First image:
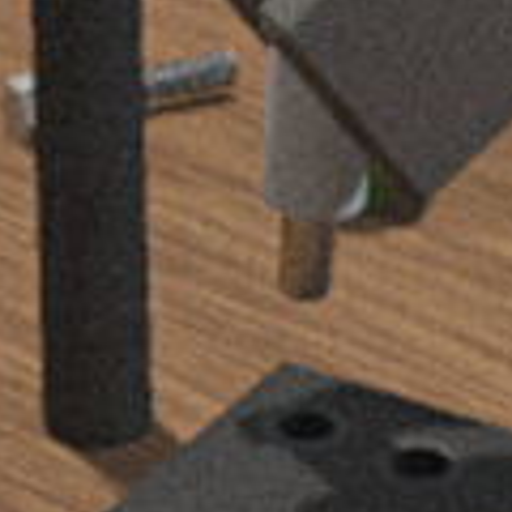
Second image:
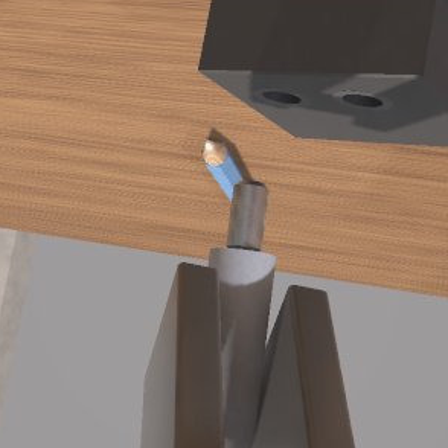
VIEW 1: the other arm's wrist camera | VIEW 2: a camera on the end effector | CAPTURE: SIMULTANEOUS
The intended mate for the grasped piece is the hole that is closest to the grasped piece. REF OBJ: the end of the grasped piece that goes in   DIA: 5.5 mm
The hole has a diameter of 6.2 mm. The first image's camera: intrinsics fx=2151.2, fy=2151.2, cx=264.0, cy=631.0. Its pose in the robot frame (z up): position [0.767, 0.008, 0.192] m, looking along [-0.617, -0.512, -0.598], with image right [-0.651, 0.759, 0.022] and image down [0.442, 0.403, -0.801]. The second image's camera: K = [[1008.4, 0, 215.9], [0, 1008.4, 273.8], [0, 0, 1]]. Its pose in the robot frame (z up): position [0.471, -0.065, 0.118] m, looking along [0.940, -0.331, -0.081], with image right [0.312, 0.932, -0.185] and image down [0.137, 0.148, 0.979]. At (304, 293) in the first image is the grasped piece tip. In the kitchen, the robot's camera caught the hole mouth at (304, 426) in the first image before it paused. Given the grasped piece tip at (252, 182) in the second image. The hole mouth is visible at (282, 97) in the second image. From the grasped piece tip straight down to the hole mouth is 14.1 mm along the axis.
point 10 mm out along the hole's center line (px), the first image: (308, 340)
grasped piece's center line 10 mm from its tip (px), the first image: (311, 204)
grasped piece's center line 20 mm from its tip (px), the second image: (235, 312)
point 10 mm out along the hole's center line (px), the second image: (270, 160)
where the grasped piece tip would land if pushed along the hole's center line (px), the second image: (268, 93)
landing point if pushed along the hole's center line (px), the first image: (299, 415)
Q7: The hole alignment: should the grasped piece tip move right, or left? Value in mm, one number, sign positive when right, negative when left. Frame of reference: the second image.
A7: 2.1
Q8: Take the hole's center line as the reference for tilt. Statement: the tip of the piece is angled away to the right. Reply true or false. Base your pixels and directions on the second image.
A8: false
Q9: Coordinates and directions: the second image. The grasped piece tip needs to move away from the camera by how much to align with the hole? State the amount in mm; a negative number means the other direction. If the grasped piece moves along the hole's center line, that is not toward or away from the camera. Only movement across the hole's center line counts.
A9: 0.7
